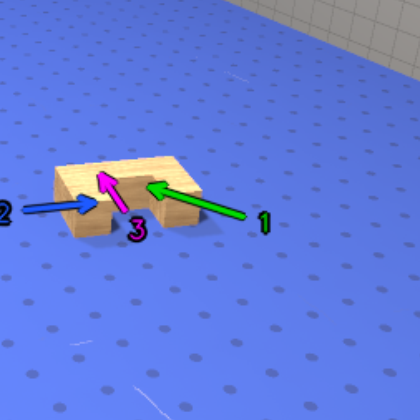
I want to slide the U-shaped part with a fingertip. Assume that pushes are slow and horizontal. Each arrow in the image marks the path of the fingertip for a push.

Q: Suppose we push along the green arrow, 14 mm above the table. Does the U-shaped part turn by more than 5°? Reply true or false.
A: true
